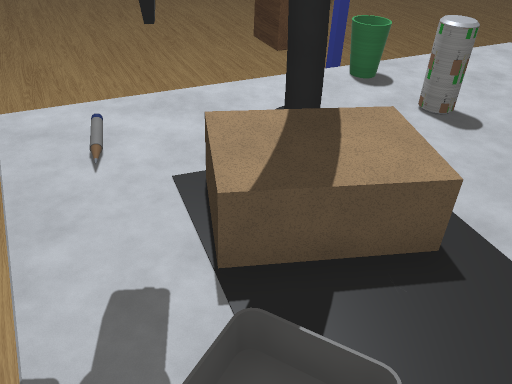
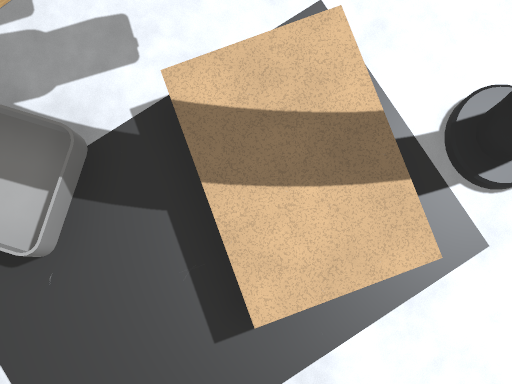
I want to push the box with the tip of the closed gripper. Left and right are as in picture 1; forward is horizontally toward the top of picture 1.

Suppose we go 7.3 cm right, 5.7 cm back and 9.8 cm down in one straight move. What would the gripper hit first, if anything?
Nothing
